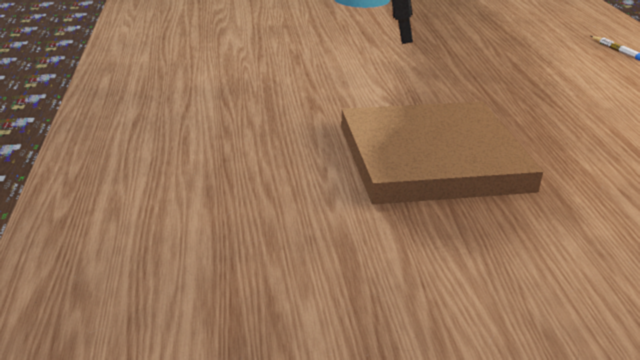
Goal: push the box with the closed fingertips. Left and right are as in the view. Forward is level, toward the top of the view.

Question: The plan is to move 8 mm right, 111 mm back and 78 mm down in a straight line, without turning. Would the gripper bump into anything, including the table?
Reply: Yes.
